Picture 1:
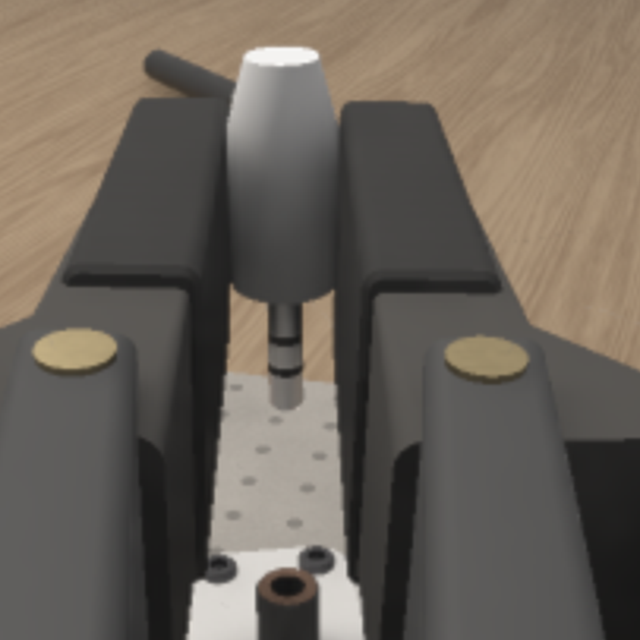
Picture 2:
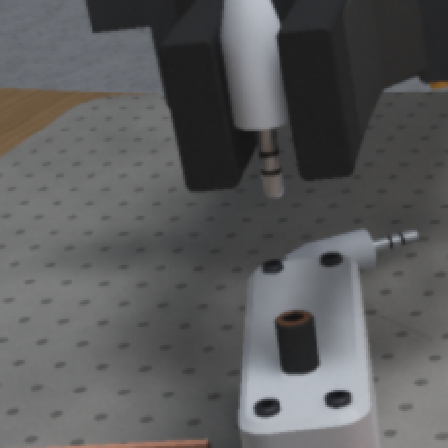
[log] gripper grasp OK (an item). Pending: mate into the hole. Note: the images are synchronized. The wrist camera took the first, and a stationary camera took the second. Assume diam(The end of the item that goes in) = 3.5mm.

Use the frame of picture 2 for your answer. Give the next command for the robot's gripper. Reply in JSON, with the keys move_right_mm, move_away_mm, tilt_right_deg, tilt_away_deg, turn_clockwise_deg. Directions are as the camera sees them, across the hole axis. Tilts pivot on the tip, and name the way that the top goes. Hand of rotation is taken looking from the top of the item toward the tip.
{"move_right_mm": 0.0, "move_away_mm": -0.1, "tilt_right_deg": 0, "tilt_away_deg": 0, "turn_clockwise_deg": 0}
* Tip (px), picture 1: (286, 405)
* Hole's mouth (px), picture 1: (287, 585)
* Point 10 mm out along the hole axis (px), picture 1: (287, 514)
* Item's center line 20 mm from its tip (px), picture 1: (283, 223)
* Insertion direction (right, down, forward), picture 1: [0.01, 0.93, 0.37]
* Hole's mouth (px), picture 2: (293, 317)
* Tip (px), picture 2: (275, 195)
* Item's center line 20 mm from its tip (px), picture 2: (259, 86)
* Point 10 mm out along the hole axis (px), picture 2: (285, 267)
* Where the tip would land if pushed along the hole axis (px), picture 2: (293, 317)
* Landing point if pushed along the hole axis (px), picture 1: (287, 586)
